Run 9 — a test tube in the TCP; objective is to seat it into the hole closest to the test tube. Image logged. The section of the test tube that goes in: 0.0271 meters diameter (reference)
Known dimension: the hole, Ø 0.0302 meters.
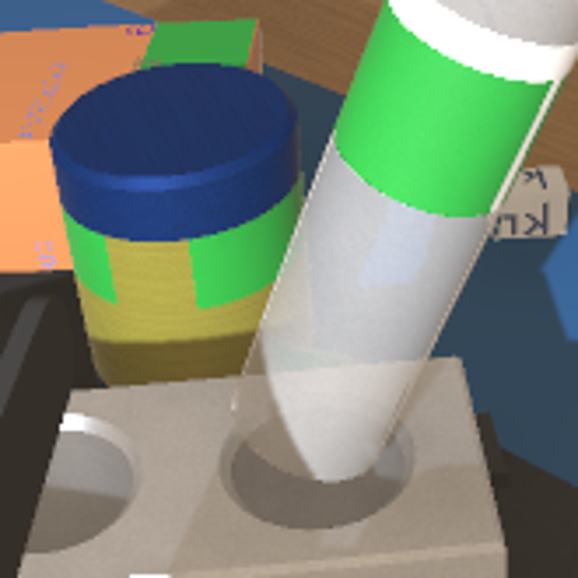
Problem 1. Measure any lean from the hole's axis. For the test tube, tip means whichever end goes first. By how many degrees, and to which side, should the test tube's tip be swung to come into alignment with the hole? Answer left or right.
21 degrees, right

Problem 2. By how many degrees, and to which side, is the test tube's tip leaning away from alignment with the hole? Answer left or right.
21 degrees, left

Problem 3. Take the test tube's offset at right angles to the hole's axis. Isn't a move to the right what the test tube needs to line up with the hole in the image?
Yes

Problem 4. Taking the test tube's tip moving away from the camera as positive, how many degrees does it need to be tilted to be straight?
-4°

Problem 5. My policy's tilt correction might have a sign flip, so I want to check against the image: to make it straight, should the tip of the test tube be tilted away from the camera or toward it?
The tip should be tilted toward the camera.

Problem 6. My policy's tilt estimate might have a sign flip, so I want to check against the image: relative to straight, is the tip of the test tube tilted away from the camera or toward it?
The tip is tilted away from the camera.

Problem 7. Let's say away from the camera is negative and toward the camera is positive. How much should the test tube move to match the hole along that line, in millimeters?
+3 mm
